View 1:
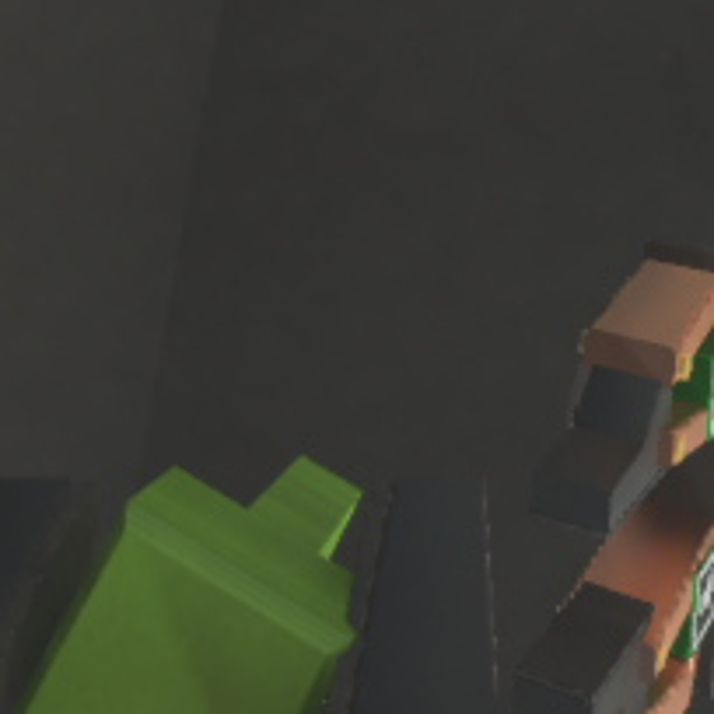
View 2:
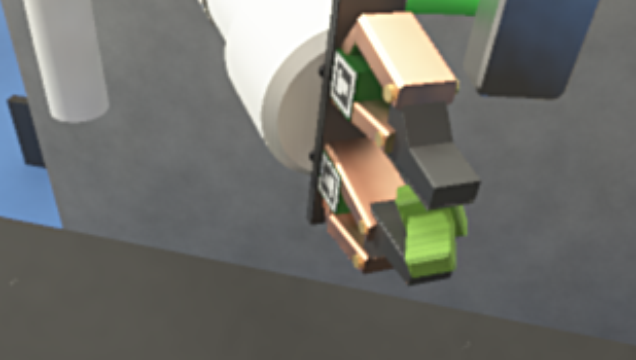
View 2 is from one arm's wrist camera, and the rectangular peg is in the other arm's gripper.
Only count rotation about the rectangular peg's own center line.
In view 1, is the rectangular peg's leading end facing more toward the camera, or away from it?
away

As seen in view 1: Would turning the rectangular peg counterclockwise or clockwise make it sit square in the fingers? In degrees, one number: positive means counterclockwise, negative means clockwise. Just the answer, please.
27

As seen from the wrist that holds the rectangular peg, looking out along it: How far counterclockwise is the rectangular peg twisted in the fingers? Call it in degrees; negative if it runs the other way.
-27

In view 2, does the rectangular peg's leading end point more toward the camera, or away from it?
toward
